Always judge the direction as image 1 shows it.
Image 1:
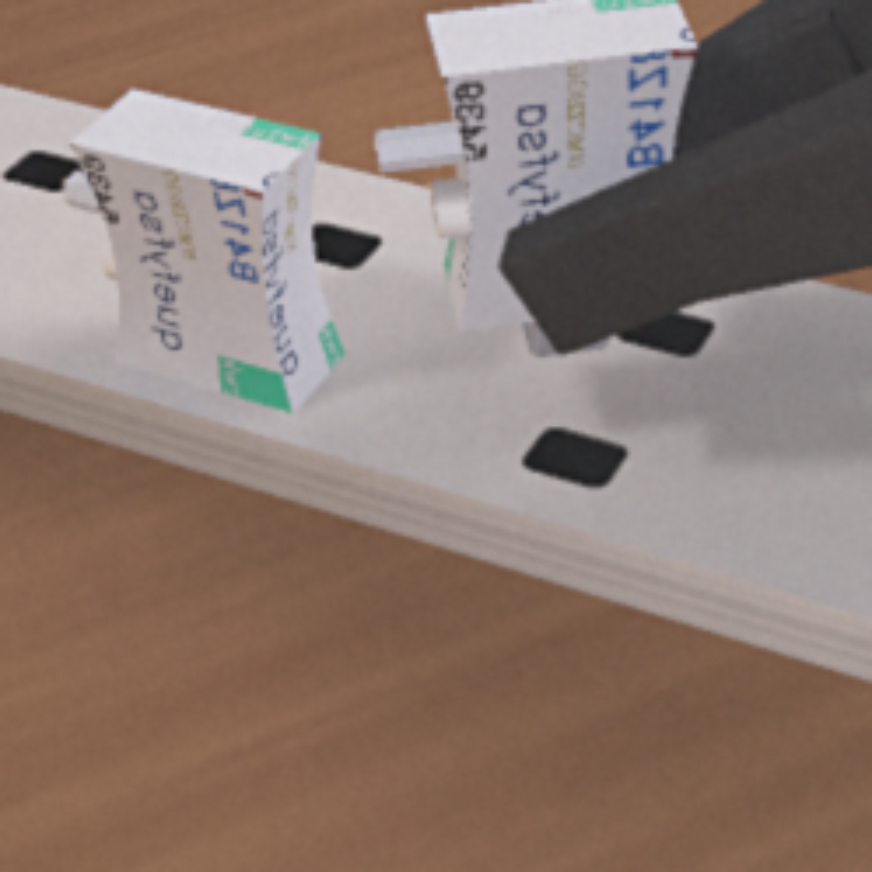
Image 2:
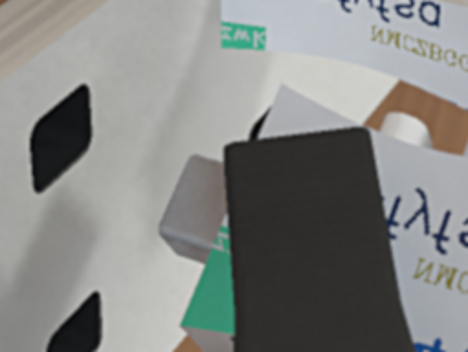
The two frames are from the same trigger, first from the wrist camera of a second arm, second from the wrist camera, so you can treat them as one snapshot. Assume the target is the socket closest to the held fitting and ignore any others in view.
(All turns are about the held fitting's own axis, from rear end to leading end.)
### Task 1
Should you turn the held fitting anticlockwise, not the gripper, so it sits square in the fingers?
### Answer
no

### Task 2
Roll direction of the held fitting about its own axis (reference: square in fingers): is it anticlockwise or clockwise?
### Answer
anticlockwise
